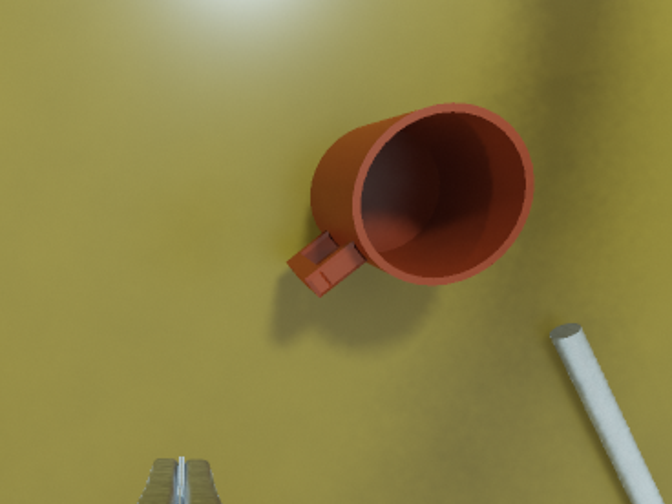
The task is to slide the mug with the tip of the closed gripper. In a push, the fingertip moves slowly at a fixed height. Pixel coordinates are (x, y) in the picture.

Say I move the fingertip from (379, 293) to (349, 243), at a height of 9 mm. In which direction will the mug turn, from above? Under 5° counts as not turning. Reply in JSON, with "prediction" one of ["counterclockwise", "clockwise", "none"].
{"prediction": "clockwise"}
